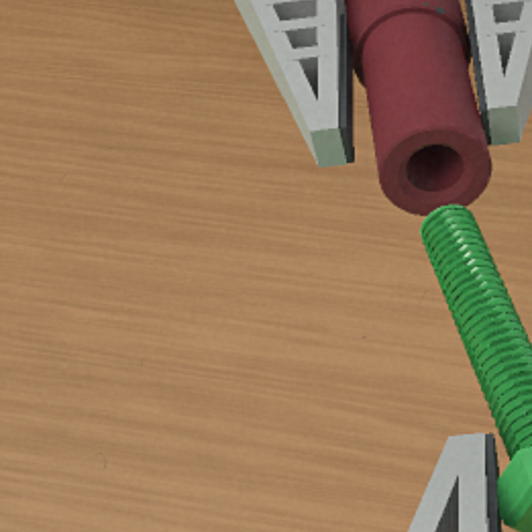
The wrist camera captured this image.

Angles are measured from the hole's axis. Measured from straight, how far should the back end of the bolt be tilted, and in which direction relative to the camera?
5°, toward the camera
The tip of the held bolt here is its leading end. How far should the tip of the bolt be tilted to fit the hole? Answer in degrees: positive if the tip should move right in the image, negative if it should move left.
+8°
